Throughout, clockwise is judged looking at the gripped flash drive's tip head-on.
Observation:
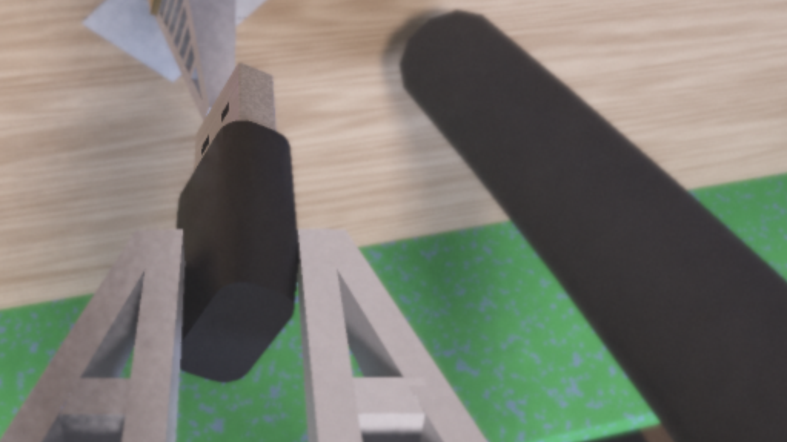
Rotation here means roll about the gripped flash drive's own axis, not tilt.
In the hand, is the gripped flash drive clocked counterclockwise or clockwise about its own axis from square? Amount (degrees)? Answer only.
27 degrees counterclockwise
